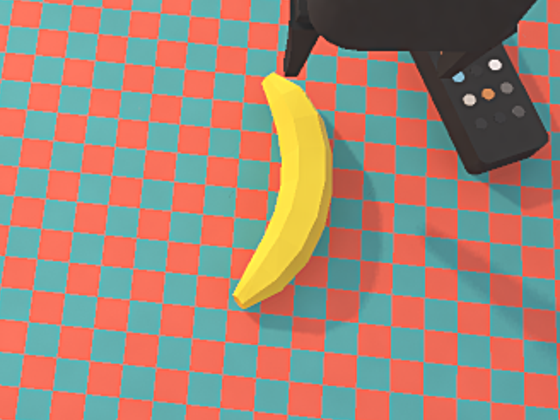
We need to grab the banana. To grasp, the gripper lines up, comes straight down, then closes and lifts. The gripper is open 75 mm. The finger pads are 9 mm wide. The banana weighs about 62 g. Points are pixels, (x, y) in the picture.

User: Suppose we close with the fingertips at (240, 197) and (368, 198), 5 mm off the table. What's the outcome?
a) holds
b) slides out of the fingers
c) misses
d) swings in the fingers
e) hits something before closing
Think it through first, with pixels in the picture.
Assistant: Way in: clear.
The fingers overlap it by 21 mm from their tips.
Width at the pads: 31 mm
Once gripped, the pads press on it about 5° from head-on.
Weight: about 62 g
Center of mass: (294, 187), 7 mm horizontally from the middle of where it's gripped
The pads can hold that.
Answer: a
